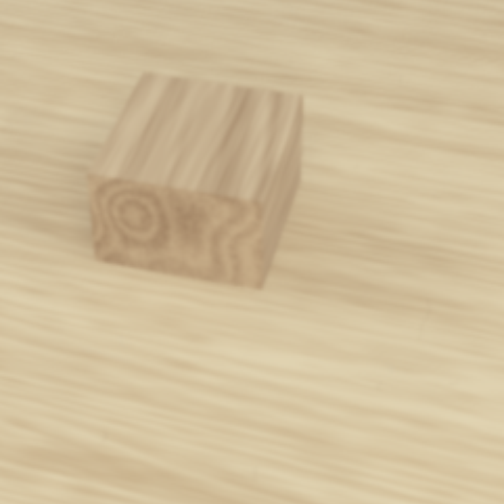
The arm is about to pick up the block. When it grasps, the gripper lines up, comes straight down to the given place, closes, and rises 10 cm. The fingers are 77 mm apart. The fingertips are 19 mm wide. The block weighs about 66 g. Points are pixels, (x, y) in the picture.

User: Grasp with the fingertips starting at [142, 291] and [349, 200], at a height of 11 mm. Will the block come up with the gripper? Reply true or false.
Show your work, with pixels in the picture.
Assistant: Way in: clear.
The fingers overlap it by 25 mm from their tips.
They meet a corner or a slope.
That's too steep for friction to hold.
Answer: false
